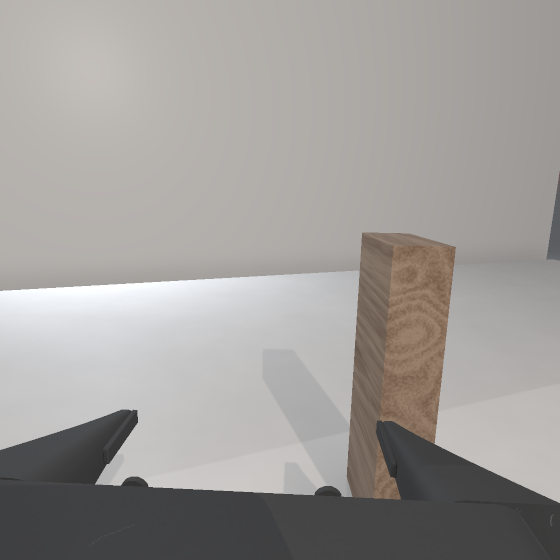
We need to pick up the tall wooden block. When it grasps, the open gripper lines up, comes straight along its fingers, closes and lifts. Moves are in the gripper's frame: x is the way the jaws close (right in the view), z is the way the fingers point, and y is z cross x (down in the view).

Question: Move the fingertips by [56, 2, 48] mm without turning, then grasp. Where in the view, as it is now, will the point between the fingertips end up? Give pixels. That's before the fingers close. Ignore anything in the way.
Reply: [407, 368]

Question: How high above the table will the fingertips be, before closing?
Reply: 61 mm

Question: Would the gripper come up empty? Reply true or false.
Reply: false
